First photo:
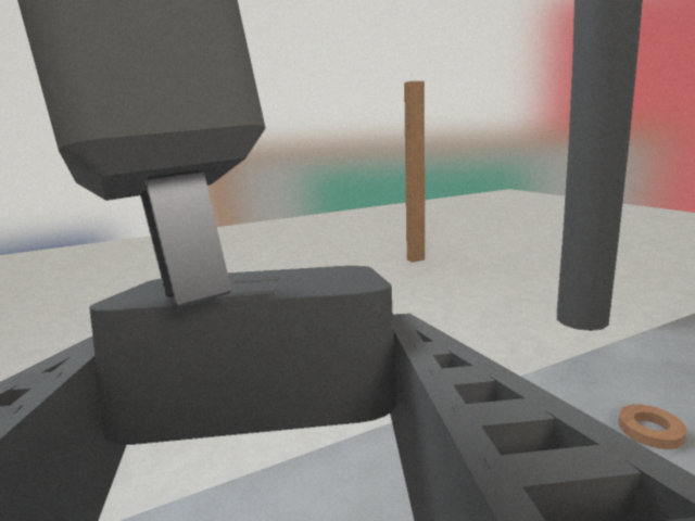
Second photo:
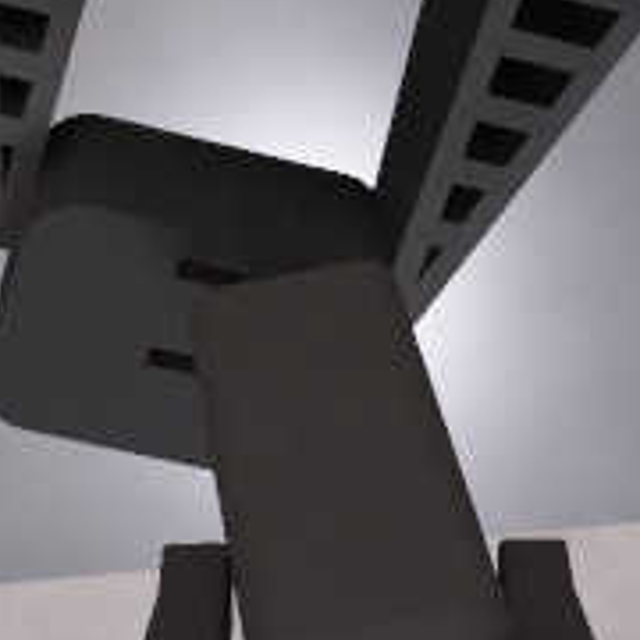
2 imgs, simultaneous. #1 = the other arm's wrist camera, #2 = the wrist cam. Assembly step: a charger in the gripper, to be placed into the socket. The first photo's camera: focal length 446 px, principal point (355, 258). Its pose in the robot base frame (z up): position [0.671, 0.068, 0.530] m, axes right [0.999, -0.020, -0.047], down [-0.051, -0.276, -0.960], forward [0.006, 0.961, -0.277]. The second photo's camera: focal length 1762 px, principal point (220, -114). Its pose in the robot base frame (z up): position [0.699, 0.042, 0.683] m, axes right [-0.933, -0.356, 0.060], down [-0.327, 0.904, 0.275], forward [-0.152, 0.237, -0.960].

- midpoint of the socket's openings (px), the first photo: (253, 286)
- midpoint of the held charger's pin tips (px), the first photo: (196, 295)
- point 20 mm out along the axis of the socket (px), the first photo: (243, 157)
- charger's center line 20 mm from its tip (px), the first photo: (158, 143)
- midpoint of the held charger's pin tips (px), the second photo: (273, 262)
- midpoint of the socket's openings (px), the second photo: (194, 321)
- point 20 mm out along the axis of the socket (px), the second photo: (190, 450)
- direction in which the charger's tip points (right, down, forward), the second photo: [-0.14, -0.47, 0.87]
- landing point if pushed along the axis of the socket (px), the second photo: (273, 257)
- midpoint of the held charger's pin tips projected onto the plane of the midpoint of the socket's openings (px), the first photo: (197, 302)
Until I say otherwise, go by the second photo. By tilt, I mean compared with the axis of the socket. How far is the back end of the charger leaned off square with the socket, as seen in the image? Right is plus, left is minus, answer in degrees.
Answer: 8°
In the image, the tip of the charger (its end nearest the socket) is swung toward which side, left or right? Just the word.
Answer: left
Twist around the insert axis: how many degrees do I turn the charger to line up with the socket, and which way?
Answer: 23°, clockwise
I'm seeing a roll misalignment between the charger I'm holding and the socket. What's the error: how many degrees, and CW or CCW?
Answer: 23° CCW
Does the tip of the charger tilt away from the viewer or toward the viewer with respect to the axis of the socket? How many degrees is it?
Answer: 3° toward
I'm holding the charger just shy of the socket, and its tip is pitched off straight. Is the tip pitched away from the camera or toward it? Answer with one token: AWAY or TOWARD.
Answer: TOWARD
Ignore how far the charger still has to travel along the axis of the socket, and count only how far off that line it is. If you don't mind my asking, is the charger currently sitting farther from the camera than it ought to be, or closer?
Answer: closer
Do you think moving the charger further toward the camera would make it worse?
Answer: Yes
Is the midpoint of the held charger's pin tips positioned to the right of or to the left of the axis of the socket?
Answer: right
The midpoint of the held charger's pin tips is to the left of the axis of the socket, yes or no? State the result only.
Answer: no
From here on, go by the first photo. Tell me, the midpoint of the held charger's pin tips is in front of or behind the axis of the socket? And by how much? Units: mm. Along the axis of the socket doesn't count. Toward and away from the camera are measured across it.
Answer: 9.6 mm in front
